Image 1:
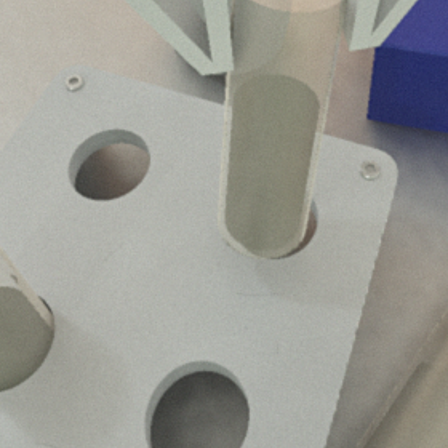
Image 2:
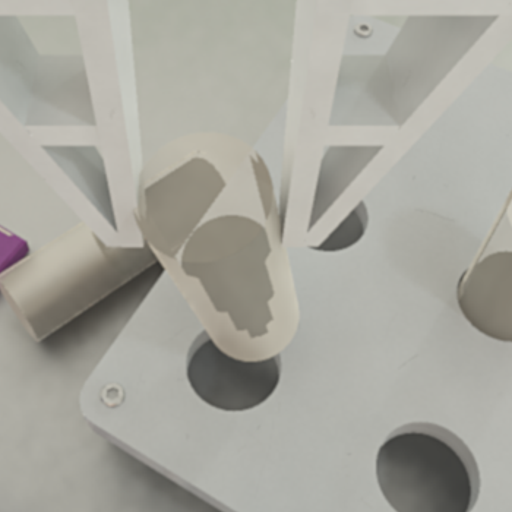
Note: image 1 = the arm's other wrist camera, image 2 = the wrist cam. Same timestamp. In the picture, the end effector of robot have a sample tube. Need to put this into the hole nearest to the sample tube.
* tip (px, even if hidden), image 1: [261, 224]
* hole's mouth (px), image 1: [274, 216]
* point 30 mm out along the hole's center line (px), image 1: [269, 129]
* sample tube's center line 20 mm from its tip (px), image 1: [271, 144]
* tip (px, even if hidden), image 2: [252, 316]
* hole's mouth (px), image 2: [233, 364]
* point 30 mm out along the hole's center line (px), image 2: [238, 282]
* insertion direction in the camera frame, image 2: [0.00, 0.56, 0.83]
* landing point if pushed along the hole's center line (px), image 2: [250, 337]
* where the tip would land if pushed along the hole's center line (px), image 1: [263, 245]
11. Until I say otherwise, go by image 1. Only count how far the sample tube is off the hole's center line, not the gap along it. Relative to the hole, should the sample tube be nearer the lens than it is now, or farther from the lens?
Farther
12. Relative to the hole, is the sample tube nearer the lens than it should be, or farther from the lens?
Nearer
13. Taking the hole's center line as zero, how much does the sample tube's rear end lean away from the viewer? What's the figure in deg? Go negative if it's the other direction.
12
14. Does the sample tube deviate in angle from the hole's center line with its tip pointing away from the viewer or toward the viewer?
toward
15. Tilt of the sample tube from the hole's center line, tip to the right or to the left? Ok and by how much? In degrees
left, 8°
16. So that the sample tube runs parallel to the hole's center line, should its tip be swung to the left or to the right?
right
